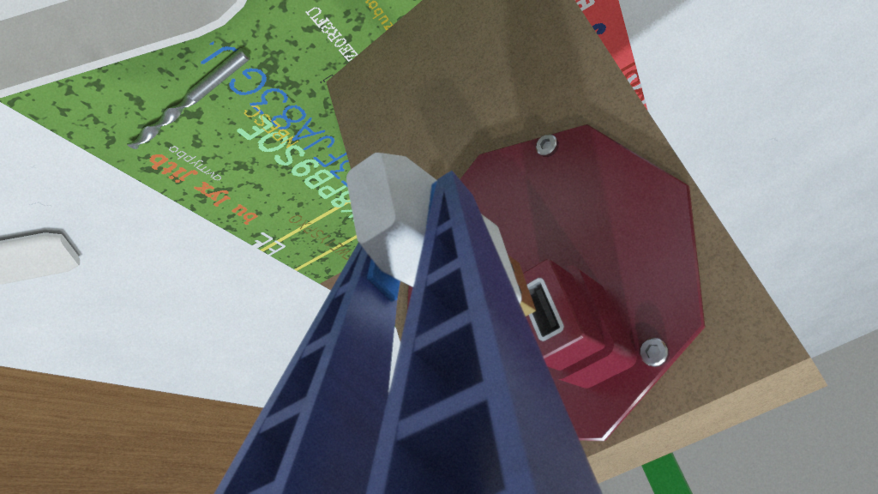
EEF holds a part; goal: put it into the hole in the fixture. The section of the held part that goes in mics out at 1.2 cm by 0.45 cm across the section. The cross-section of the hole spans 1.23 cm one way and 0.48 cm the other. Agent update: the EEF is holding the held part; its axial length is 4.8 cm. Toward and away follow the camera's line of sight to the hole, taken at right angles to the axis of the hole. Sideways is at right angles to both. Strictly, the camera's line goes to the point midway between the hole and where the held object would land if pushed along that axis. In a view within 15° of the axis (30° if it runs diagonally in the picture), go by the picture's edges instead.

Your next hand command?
Swing the part's tail end 2° down in the image, pivoting on its tip. Turn it 3° counterclockwise, as seen from its tail end. Shift the part 1.2 mm down in the image and 0.6 mm away from the camera. Then push it straight in.
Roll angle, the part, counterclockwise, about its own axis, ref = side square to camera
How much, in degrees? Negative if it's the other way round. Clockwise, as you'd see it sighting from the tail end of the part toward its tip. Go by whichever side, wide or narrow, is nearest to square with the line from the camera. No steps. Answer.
-34
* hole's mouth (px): [541, 308]
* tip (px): [518, 290]
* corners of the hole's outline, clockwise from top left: [522, 291], [540, 281], [560, 327], [542, 337]
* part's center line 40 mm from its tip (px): [402, 217]
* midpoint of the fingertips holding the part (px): [419, 210]
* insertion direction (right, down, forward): [0.56, 0.30, 0.77]
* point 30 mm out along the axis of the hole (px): [472, 273]
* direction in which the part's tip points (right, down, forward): [0.56, 0.35, 0.75]
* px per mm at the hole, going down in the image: 4.4
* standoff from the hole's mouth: 13.2 mm
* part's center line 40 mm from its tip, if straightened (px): [402, 228]
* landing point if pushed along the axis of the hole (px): [545, 305]
